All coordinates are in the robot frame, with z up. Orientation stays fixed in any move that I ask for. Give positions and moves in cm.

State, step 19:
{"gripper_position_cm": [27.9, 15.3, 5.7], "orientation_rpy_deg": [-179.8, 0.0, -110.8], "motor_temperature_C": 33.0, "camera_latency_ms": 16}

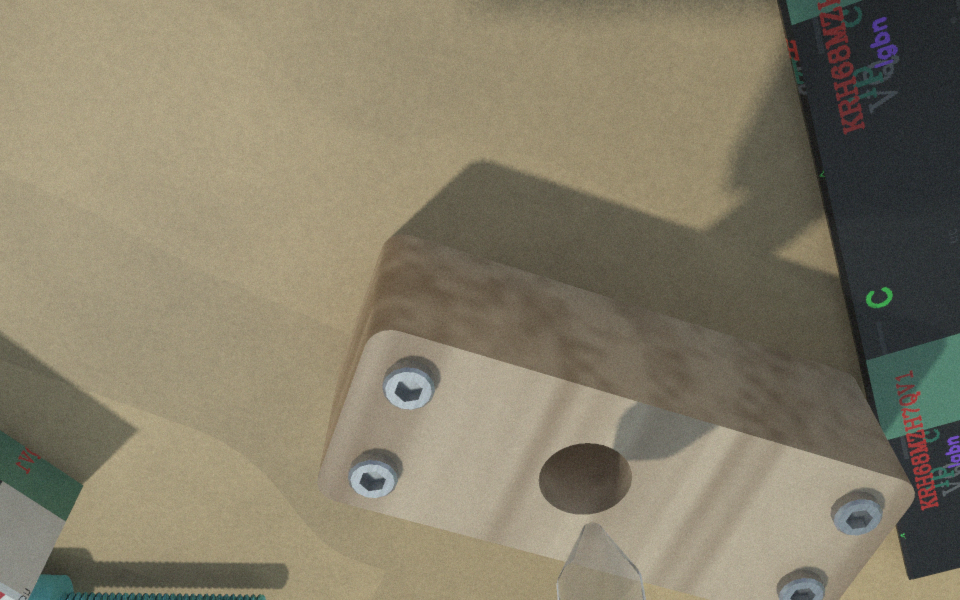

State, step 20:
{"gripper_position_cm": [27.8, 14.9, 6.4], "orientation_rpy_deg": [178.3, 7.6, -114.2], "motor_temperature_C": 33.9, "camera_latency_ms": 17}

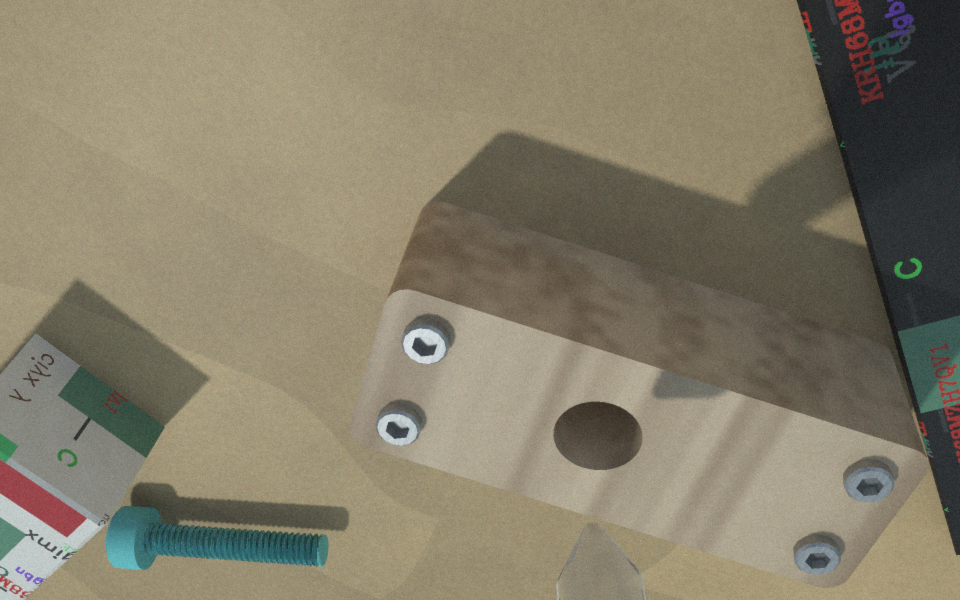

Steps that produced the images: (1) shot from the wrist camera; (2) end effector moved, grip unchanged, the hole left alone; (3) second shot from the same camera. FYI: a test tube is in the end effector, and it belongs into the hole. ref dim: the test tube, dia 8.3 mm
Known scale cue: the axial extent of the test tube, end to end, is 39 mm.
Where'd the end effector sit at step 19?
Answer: [27.9, 15.3, 5.7]
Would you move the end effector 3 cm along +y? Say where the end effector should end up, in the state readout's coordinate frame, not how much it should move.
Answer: [27.8, 17.9, 6.4]
